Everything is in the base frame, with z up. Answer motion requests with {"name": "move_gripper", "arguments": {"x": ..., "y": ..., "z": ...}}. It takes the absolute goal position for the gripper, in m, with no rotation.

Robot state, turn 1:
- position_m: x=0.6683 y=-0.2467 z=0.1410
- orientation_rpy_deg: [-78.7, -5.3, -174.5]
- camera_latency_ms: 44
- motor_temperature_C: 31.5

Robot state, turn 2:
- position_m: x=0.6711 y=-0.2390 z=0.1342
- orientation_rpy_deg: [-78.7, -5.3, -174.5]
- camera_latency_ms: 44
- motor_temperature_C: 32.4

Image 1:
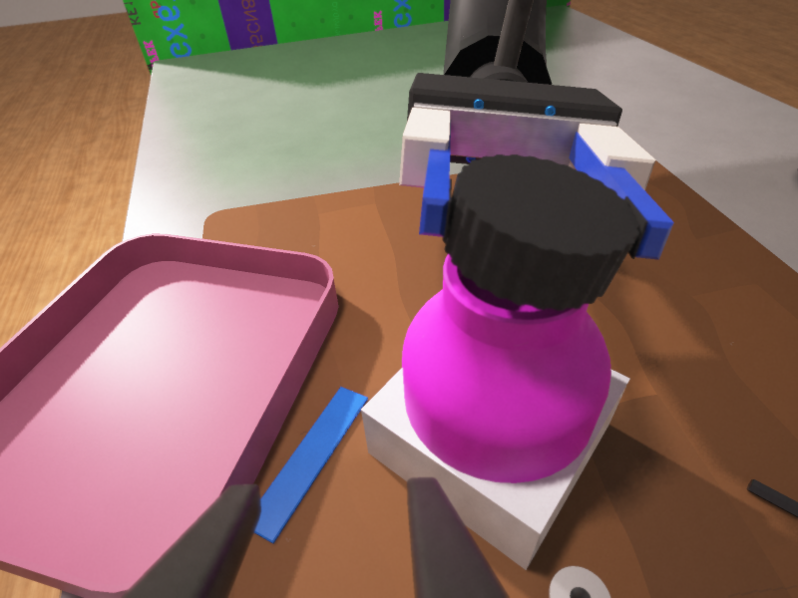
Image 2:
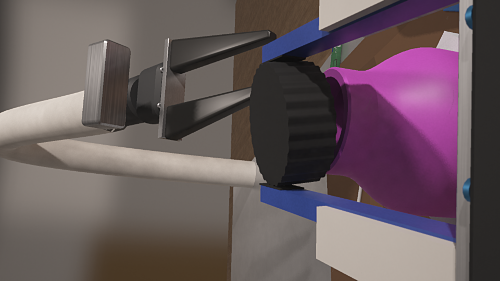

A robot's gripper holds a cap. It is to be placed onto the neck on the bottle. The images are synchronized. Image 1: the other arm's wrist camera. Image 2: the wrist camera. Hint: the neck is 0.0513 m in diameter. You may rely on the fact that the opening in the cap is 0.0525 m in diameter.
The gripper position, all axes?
x=0.6711 y=-0.2390 z=0.1342
